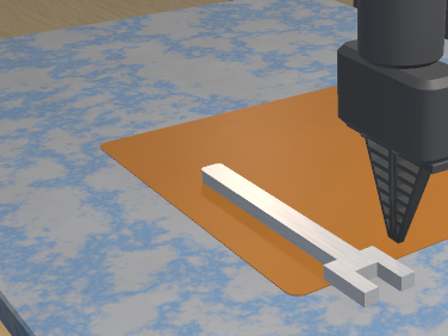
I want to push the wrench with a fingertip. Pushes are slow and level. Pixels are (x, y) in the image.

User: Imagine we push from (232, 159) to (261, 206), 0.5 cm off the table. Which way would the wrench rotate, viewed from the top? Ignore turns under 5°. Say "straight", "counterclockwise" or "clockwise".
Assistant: counterclockwise
